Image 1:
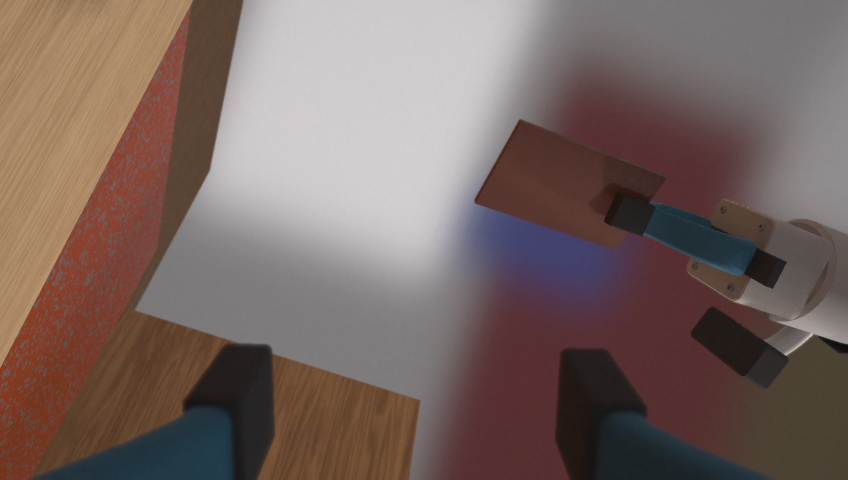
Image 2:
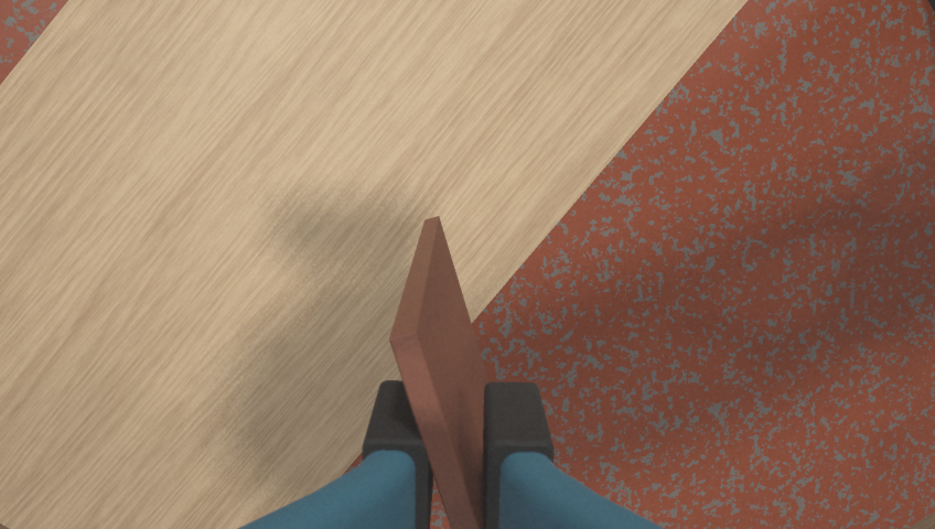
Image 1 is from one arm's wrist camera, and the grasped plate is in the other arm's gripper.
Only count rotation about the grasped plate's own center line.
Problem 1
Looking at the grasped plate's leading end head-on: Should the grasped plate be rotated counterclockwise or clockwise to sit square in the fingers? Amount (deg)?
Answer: counterclockwise, 17°
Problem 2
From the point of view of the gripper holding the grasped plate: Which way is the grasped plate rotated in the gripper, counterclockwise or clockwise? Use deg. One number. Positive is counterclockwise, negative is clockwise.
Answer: 17
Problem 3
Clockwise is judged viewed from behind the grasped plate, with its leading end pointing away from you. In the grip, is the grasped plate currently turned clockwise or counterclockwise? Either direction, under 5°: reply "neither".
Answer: counterclockwise
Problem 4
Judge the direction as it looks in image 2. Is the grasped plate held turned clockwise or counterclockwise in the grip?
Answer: counterclockwise
